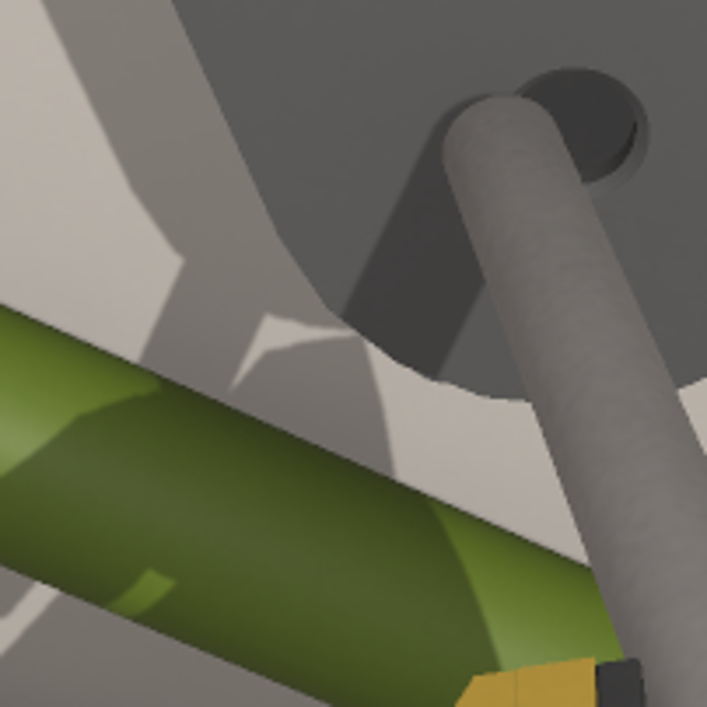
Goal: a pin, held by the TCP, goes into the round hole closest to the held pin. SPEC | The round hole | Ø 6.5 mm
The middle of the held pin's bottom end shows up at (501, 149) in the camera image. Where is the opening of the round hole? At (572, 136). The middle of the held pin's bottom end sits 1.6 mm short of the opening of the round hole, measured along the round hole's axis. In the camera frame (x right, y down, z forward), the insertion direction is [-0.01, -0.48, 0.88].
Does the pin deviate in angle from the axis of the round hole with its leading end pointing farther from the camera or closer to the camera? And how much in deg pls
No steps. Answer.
0.5 deg farther
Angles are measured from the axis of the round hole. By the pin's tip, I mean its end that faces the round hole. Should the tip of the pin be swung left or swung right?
It should be swung right.
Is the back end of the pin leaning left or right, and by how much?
Right, 10.1°
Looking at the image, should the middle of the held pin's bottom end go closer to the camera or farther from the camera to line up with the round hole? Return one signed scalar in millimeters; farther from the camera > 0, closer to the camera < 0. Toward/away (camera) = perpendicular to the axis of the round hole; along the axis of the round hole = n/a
+0.3
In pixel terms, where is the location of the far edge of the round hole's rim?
(575, 191)
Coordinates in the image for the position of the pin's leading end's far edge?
(504, 201)
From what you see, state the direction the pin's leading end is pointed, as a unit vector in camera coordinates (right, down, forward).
[-0.18, -0.45, 0.87]
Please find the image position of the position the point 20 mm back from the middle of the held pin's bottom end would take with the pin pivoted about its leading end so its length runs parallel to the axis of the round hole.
(508, 372)
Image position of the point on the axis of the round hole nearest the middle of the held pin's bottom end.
(573, 151)
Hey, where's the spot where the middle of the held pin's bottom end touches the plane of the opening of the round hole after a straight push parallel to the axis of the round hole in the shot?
(500, 134)
